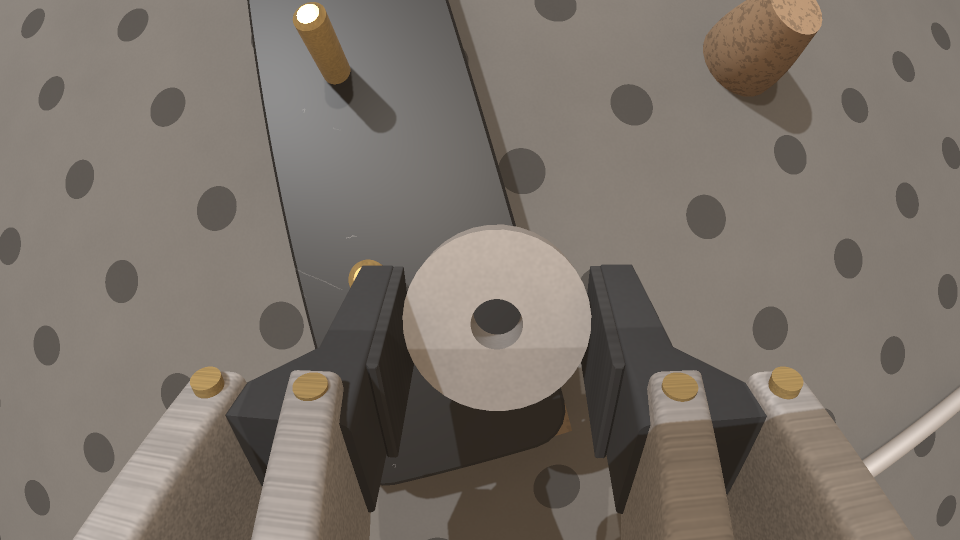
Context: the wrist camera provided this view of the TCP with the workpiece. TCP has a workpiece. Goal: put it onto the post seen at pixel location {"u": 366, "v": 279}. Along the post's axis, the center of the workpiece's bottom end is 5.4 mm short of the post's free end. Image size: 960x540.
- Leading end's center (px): (497, 311)
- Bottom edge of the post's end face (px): (366, 292)
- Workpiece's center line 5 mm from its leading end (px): (497, 319)
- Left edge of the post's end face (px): (353, 278)
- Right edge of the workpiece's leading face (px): (583, 312)
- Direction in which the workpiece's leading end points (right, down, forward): [0.04, -0.18, 0.98]
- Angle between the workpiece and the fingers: 23.3 degrees
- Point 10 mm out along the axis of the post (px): (357, 275)
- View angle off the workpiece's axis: 14.8 degrees
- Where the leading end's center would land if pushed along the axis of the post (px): (495, 311)

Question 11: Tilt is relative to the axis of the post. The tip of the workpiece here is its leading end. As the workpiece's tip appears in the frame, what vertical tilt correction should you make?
Tip tilted down

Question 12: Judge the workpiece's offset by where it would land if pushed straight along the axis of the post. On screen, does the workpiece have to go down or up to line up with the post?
Up

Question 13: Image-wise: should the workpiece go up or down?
Up

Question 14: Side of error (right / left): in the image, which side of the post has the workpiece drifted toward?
Right

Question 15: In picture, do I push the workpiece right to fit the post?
No

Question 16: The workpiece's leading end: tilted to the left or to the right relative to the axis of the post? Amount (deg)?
4.4 degrees right

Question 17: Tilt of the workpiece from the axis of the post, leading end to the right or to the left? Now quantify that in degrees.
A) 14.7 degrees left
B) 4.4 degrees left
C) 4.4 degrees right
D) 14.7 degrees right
C
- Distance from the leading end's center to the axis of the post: 25 mm
